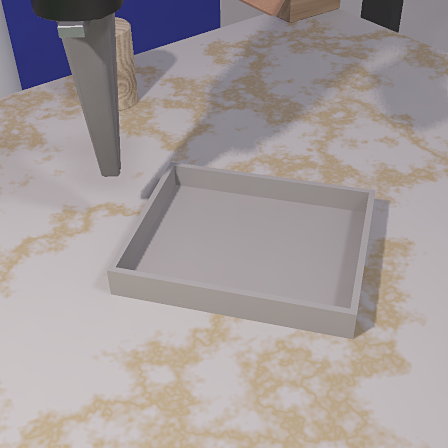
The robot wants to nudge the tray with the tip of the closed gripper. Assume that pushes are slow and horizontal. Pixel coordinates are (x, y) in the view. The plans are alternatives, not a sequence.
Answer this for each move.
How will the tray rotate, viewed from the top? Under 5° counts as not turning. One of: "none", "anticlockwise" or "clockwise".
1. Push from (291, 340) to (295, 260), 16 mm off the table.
anticlockwise
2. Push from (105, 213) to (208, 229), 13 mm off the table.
none
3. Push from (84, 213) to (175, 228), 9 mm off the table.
none
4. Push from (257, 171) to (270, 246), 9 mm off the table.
clockwise
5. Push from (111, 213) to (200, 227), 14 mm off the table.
none
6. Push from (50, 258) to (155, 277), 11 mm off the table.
anticlockwise
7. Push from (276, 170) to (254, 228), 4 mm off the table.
none
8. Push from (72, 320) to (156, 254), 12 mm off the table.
clockwise
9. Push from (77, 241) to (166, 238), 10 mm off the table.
none
